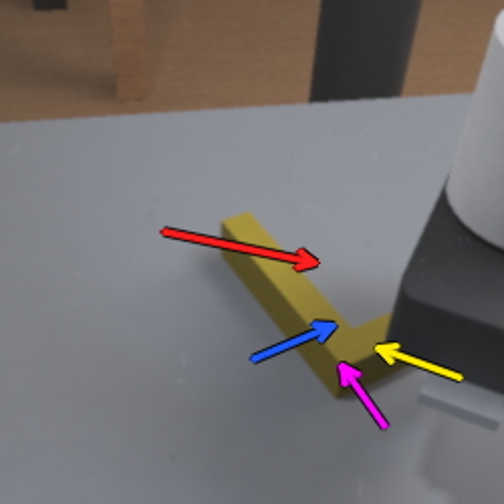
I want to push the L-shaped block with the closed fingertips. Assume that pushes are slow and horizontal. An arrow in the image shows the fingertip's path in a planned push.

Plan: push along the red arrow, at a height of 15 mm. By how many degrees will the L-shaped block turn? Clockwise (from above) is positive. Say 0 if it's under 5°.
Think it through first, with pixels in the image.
The push goes from [164, 231] to [314, 263].
In the image, it goes mostly right.
The center of mass is at [307, 308]. Projected to the push's height, it's at [308, 302].
The push's line passes above the center of mass.
Pushing right, above the center of mass, turns it clockwise.
Answer: 37
